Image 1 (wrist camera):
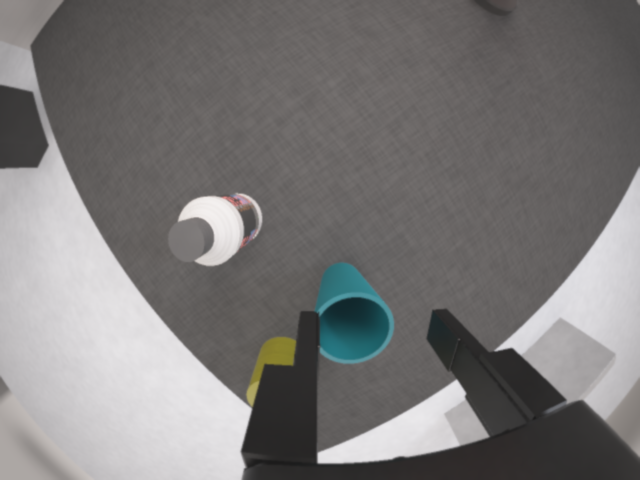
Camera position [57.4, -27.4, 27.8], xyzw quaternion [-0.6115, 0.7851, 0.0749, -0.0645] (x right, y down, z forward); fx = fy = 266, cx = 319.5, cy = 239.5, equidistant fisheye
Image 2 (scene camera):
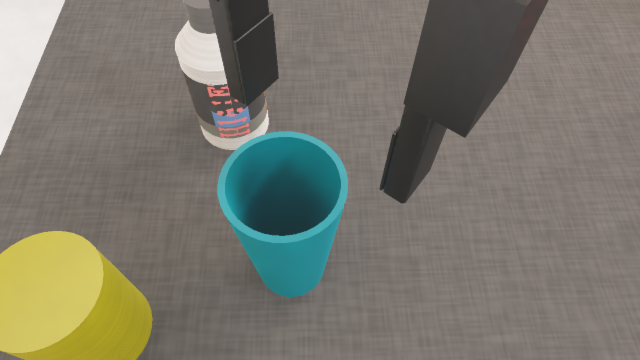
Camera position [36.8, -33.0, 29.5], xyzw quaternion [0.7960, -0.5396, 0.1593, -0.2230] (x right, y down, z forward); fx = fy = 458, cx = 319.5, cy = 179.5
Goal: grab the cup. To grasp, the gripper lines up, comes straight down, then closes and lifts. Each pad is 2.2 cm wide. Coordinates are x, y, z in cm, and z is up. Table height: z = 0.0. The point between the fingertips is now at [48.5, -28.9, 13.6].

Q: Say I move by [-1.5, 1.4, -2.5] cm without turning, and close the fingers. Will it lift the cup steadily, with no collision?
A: No

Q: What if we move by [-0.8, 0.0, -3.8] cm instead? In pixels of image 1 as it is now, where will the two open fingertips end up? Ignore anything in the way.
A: [321, 310] and [411, 309]

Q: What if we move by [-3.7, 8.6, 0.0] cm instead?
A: [218, 387] and [314, 396]

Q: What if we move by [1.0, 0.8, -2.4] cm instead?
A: [304, 299] and [405, 299]

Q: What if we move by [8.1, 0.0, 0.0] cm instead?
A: [281, 193] and [411, 199]
